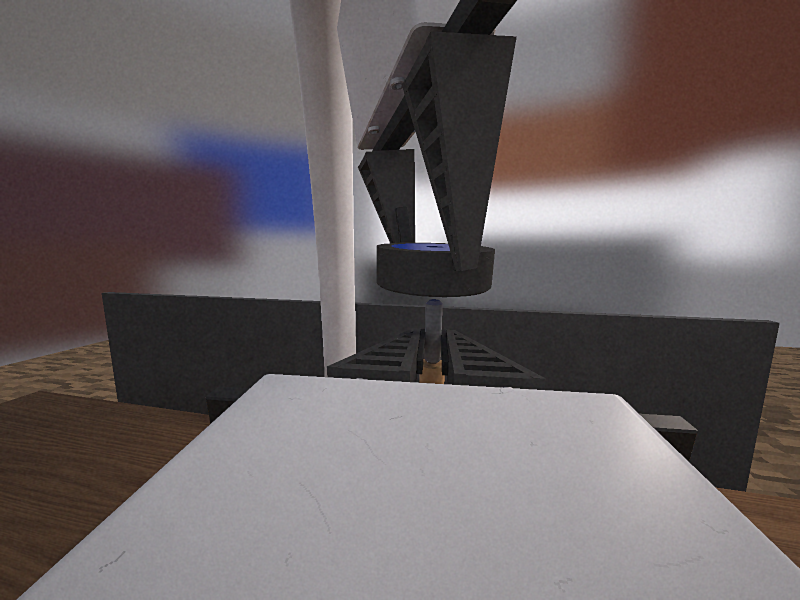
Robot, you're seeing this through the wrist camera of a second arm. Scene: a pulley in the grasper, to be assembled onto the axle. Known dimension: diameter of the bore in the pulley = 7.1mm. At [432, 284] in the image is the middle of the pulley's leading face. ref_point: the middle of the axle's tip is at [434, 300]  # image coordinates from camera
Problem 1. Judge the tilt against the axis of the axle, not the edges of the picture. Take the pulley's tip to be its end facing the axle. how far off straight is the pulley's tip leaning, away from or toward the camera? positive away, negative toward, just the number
+2°

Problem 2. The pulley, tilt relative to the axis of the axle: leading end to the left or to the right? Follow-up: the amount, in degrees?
1° left

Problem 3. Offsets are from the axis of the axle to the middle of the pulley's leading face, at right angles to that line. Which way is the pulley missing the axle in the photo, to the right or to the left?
It's missing it to the left.

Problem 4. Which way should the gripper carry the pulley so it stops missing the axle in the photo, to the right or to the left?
It should carry it to the right.

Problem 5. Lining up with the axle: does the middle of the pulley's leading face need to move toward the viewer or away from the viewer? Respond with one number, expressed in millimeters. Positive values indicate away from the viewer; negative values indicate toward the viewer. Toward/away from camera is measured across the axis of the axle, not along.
-3.3

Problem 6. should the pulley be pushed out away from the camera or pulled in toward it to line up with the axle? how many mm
pulled in toward the camera, 3.3 mm

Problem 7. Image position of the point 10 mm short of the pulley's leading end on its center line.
[434, 260]

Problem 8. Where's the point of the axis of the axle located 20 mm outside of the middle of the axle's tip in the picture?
[435, 250]

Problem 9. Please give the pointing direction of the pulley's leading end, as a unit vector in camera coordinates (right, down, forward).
[-0.02, 0.97, 0.25]

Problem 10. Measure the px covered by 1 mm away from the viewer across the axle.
0.5

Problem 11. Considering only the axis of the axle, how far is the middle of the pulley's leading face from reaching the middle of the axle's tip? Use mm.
6.1 mm

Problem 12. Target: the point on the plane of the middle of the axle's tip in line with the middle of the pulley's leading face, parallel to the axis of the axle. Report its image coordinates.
[432, 298]

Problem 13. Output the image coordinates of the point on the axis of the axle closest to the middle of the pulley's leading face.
[434, 285]

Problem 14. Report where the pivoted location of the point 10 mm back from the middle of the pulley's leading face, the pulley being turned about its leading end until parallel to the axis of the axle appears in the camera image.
[433, 259]
